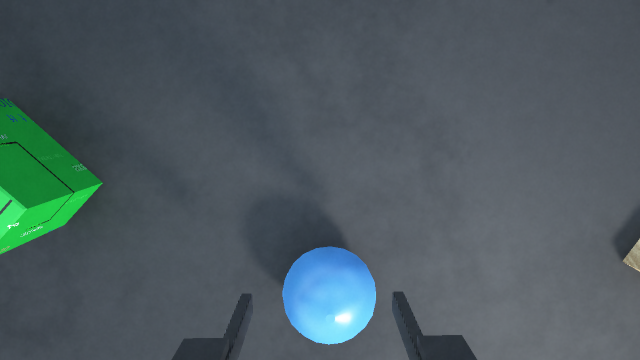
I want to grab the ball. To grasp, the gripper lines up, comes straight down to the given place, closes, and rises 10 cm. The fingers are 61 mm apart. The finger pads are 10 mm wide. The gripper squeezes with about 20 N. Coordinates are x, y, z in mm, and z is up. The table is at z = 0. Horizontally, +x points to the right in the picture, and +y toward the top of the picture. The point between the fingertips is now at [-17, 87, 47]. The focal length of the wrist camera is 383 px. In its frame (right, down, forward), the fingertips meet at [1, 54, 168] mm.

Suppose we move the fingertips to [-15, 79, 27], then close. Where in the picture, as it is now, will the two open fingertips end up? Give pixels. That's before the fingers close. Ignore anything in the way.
[265, 296] and [389, 294]

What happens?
It's held firmly, and lifts cleanly.
